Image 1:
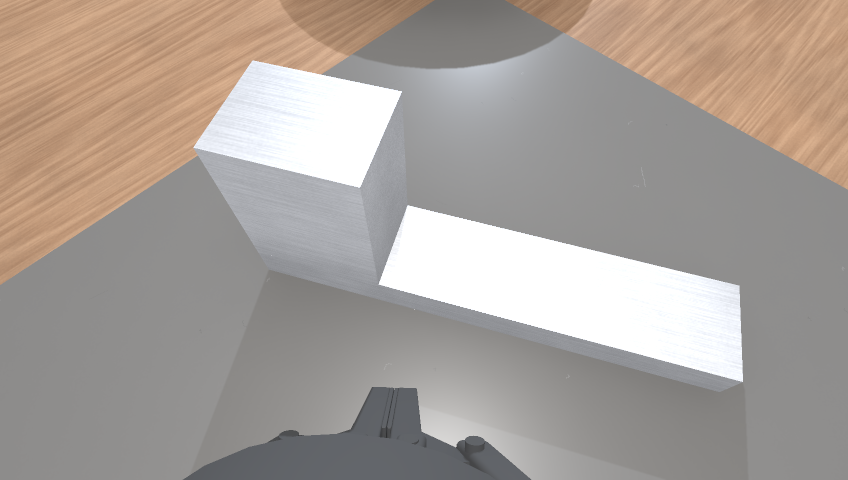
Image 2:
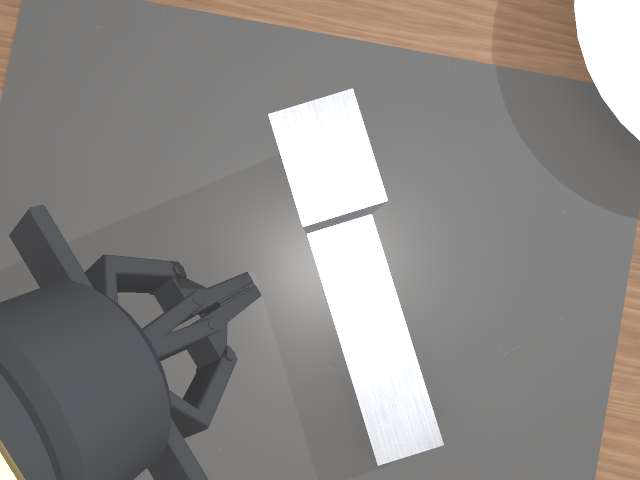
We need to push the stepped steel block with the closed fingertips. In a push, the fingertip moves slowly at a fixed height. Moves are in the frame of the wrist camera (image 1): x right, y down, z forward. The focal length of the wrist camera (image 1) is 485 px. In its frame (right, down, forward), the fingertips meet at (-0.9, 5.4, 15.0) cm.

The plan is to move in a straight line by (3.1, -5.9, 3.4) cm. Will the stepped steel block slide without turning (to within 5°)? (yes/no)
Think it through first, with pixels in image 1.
The push goes from (393, 413) to (481, 227).
In image 1, it goes mostly up.
The center of mass is at (407, 230). Projected to the push's height, it's at (408, 251).
The push's line passes right of the center of mass.
Pushing up, right of the center of mass, turns it counterclockwise.
Answer: no
